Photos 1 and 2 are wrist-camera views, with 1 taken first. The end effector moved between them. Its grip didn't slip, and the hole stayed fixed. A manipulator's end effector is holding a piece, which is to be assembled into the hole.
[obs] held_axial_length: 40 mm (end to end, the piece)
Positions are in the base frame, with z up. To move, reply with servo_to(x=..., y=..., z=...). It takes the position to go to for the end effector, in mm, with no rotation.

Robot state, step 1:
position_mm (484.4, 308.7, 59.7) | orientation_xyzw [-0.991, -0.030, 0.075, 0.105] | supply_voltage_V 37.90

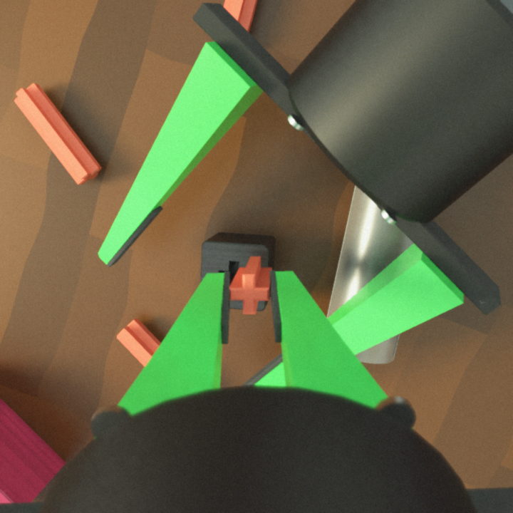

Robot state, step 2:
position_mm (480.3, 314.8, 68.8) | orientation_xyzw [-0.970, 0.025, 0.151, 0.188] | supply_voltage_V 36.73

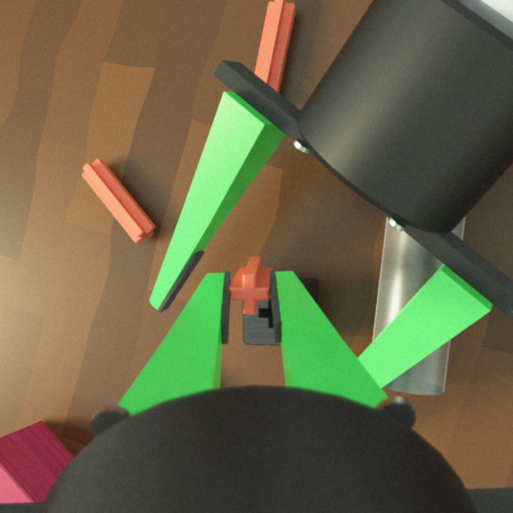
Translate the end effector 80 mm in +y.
servo_to(x=480.3, y=394.8, z=68.8)

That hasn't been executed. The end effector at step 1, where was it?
(484.4, 308.7, 59.7)

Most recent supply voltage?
36.73 V
